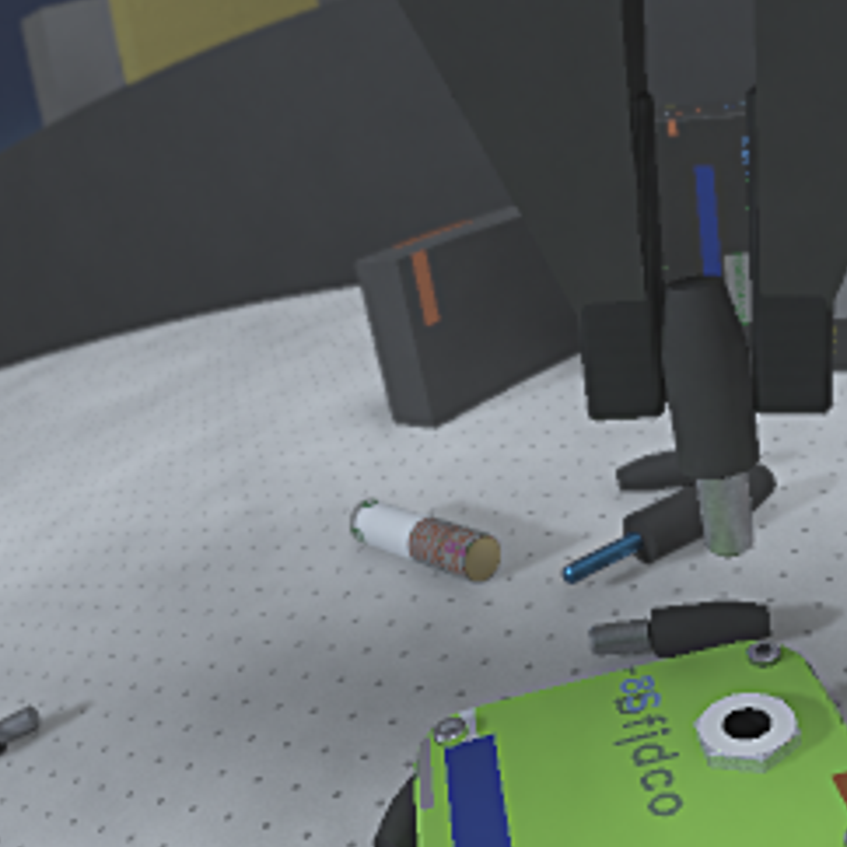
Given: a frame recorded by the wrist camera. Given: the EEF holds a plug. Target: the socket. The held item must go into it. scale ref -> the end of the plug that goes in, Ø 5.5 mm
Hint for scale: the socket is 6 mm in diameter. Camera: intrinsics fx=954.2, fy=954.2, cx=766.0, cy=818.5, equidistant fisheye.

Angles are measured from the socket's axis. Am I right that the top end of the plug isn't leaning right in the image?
Yes
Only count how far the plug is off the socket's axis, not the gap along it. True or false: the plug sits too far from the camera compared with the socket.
True
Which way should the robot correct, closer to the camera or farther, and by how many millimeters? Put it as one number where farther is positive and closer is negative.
-8.3 mm
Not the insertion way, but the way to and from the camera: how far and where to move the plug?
8.3 mm closer to the camera
